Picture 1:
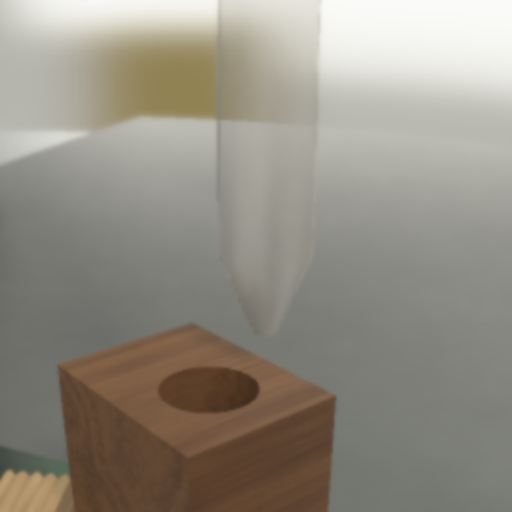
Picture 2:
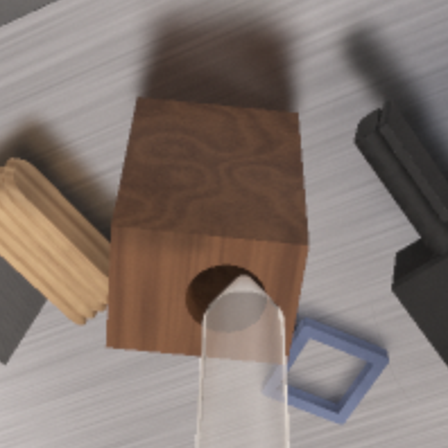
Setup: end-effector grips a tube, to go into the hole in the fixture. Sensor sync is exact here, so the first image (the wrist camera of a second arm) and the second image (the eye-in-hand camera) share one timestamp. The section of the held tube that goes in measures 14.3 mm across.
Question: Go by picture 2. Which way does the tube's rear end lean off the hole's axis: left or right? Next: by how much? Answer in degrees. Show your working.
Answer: Tip at (243, 283)
30 mm back along its center line: (242, 385)
If it were straight, that would be at (242, 383)
The difference has a component of 0.0 px left
At about 6.11 px/mm, that's 0.0 / 6.11 = 0.0 mm
Its rear end leans asin(0.0 / 30) = 0° that way
So: 0°

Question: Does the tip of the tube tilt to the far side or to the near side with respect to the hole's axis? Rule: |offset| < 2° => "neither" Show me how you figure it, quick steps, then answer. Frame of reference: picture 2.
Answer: If it were straight, the tube would be seen about 33° from end-on
It's seen about 34° from end-on
Its rear end leans 34 - 33 = 1° to the far side, so its tip points to the near side
So: neither

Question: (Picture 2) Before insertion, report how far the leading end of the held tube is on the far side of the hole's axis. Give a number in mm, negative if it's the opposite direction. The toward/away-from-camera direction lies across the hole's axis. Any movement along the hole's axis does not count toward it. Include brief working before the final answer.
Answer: Picture 2: tip at (243, 283), hole at (225, 299)
Picture 1: tip at (264, 332), hole at (208, 388)
Let g be the gap along the axis, d the offset away from picture 2's camera, and s the offset to the right in picture 2
s ≈ 3.4 mm
In picture 2 it looks -3.0 mm out along the axis: 0.56 g + 0.83 d - 0.01 s = -3.0
In picture 1 it looks 8.8 mm out along the axis: 0.89 g - 0.31 d - 0.34 s = 8.8
Solving: g = 8.1 mm, d = -9.0 mm
So: -9.0

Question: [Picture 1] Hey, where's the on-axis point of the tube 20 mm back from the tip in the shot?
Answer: (266, 209)

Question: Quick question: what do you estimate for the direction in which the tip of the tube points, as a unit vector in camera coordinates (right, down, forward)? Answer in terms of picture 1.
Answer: [-0.02, 0.89, 0.46]

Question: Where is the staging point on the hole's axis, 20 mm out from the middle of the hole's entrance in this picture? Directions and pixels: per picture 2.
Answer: (224, 360)

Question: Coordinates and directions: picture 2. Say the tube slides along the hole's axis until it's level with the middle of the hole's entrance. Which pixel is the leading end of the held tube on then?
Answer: (244, 260)

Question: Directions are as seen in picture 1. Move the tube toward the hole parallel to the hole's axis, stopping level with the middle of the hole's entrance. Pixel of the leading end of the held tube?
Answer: (263, 377)

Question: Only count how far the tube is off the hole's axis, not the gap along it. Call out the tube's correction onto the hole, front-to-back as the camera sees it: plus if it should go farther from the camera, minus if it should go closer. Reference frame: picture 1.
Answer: -4.0 mm

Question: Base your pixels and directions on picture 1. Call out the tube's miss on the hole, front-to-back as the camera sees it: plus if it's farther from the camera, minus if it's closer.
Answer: +4.0 mm

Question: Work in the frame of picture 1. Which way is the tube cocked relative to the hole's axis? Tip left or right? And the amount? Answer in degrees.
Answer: 1° right
